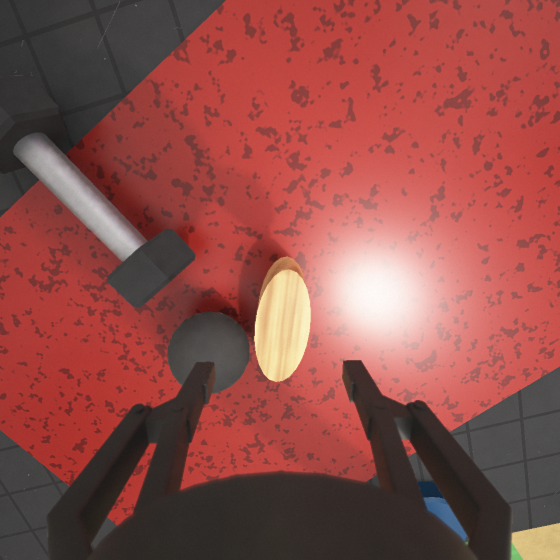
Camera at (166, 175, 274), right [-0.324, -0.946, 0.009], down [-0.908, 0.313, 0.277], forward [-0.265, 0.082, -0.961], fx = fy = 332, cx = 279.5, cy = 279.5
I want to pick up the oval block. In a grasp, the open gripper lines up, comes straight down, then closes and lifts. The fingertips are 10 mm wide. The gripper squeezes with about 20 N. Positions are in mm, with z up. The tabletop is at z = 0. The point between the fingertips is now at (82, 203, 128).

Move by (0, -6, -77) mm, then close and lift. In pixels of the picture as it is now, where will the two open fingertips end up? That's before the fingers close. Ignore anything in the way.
(241, 309) and (329, 308)

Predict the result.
The fingers miss it, and close on air.

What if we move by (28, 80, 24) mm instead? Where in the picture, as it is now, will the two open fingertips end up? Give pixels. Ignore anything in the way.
(4, 402) and (153, 400)

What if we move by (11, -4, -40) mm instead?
(226, 317) and (330, 316)

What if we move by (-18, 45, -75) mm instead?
(185, 353) and (271, 352)

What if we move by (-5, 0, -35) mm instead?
(228, 345) and (333, 344)

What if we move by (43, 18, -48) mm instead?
(175, 276) and (279, 275)

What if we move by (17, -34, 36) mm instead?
(265, 356) and (435, 354)

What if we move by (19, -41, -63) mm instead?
(280, 275) and (376, 274)

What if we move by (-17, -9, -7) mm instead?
(246, 386) and (365, 385)
